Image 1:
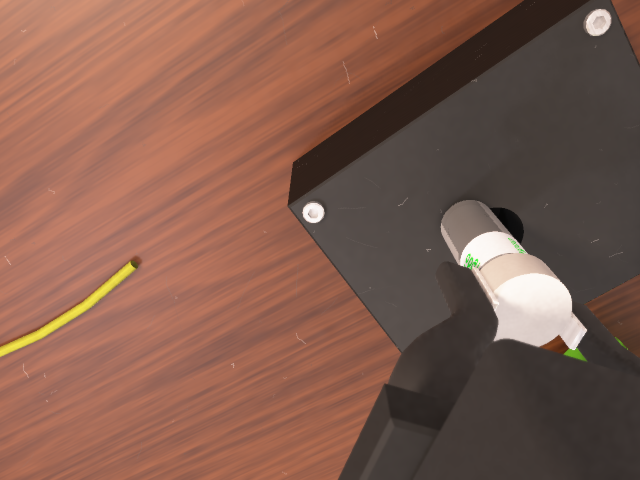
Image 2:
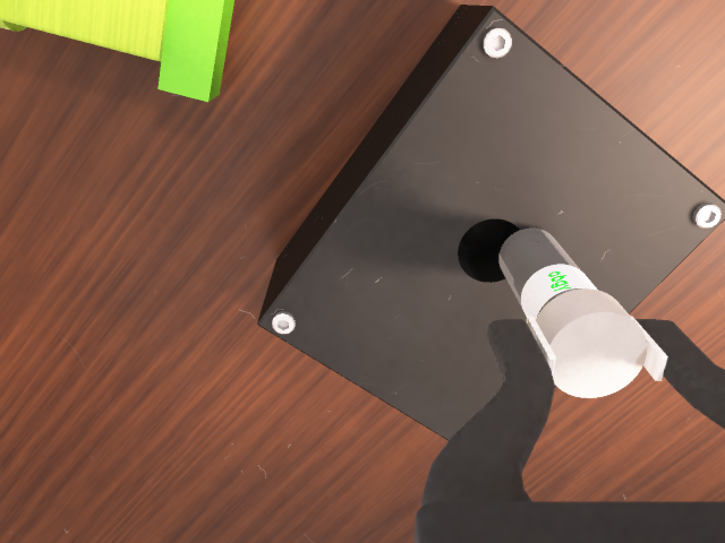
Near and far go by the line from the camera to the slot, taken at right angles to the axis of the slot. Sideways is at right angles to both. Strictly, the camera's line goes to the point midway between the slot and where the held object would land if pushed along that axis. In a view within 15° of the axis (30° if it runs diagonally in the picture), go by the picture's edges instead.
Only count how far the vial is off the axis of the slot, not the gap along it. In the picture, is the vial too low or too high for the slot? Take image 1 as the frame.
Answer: It's too high in the picture.
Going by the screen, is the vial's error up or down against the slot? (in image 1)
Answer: The error is up on the screen.
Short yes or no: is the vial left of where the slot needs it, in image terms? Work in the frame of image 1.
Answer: Yes
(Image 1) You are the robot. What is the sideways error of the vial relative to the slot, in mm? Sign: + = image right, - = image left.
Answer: -8.6 mm
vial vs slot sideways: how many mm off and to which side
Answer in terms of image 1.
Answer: 8.6 mm, left
